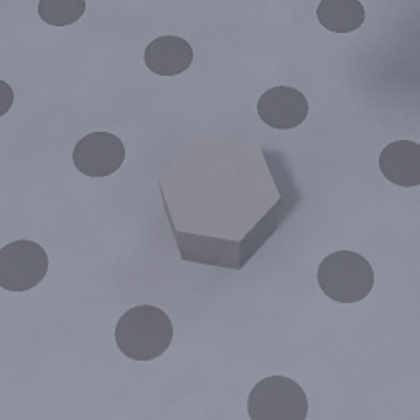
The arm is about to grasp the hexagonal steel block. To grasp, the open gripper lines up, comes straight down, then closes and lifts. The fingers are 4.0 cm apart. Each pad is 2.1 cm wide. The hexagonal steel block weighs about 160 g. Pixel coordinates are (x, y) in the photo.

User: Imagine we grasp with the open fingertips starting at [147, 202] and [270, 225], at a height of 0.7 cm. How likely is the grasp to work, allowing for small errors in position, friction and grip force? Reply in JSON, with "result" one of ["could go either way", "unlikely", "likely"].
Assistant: {"result": "could go either way"}
